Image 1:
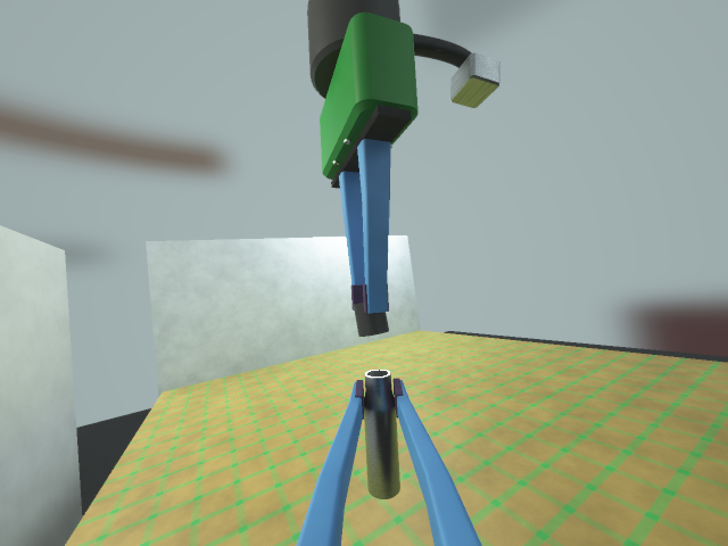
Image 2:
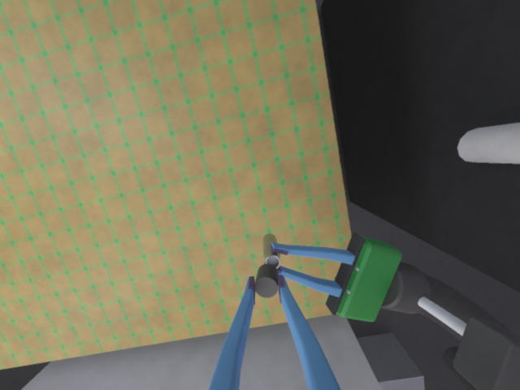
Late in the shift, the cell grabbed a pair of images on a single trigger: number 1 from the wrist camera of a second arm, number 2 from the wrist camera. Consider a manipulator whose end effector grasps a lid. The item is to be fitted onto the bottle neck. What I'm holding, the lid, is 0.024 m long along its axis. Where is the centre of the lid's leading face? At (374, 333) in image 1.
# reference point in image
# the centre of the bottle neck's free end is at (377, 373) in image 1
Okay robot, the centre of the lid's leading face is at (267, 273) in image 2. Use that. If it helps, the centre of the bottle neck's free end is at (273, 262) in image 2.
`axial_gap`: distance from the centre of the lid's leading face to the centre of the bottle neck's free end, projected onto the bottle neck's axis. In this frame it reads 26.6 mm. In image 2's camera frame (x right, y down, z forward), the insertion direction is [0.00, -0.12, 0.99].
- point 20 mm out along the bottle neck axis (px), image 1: (376, 344)
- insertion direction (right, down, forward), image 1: [0.05, 1.00, -0.04]
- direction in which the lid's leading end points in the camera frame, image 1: [0.18, 0.98, -0.13]
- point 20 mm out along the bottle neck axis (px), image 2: (274, 270)
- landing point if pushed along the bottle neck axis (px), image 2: (266, 261)
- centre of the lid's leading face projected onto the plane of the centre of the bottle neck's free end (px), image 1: (376, 370)
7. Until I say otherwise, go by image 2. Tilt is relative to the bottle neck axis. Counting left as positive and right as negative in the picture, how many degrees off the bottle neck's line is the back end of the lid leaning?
8°
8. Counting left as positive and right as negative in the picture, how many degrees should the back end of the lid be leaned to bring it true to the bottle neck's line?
-8°
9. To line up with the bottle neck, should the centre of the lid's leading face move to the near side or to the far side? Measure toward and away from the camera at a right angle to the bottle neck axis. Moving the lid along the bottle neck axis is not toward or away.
far side
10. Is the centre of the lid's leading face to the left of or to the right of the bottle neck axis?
left
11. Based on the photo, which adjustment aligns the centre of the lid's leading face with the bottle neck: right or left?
right
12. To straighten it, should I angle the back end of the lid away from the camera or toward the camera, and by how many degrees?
Toward the camera, 5 degrees
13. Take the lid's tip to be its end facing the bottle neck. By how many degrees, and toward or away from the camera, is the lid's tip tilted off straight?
5 degrees, toward the camera.
